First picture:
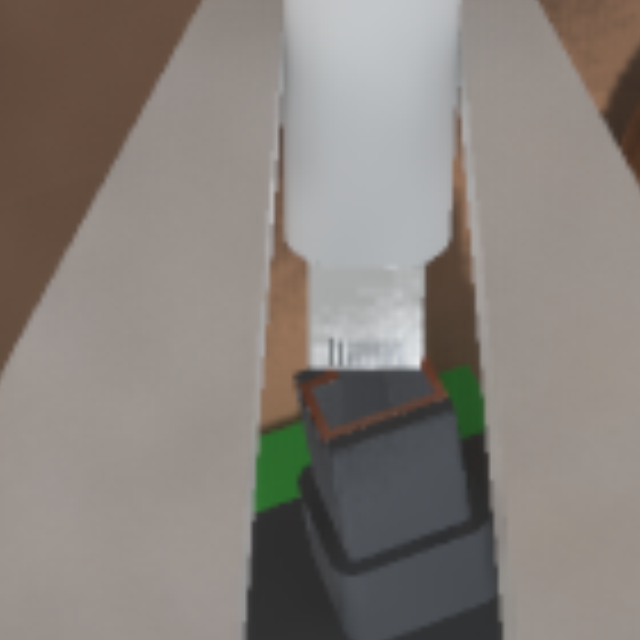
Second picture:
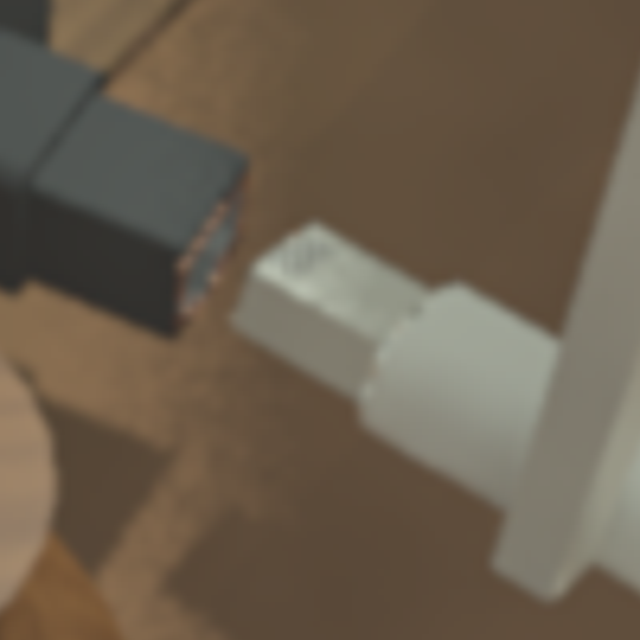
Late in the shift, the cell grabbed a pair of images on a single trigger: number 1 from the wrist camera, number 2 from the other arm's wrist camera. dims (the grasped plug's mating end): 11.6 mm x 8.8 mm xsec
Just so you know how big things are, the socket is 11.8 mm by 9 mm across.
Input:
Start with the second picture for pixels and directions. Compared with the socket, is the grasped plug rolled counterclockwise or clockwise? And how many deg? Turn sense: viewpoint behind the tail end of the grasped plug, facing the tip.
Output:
clockwise, 18°
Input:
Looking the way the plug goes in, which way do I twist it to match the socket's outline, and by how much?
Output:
Counterclockwise, 18°
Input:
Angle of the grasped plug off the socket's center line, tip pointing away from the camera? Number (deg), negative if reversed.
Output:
6
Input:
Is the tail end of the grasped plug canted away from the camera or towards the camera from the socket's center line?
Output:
towards
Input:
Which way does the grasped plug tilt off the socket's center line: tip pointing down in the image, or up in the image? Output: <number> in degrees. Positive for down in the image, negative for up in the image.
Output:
-7
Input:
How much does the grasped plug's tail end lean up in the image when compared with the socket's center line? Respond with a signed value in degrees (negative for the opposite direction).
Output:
-7
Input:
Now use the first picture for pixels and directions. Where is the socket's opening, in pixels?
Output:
[372, 390]
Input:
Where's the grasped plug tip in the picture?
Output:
[365, 349]
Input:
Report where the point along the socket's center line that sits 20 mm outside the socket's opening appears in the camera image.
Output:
[345, 246]
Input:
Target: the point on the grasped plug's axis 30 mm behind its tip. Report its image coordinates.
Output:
[369, 107]
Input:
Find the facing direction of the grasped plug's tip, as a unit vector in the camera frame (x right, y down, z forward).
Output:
[-0.02, 0.88, 0.47]
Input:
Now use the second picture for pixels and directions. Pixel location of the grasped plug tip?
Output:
[271, 274]
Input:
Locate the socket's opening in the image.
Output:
[212, 249]
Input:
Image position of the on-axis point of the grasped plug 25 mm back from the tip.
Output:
[499, 406]
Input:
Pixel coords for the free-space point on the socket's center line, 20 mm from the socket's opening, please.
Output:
[409, 332]
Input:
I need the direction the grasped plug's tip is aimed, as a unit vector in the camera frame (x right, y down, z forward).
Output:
[-0.80, -0.49, 0.34]
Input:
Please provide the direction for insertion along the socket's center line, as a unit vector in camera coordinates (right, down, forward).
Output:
[-0.89, -0.39, 0.25]
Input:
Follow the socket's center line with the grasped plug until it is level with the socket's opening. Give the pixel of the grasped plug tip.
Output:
[212, 249]
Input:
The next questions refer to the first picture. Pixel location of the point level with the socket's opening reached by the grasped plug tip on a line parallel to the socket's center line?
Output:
[372, 391]
